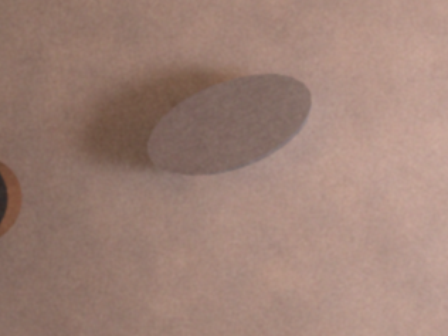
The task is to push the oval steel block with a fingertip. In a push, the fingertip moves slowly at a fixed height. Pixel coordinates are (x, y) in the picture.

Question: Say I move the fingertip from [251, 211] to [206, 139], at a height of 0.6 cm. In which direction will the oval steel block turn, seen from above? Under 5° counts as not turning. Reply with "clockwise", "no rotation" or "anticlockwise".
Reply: clockwise
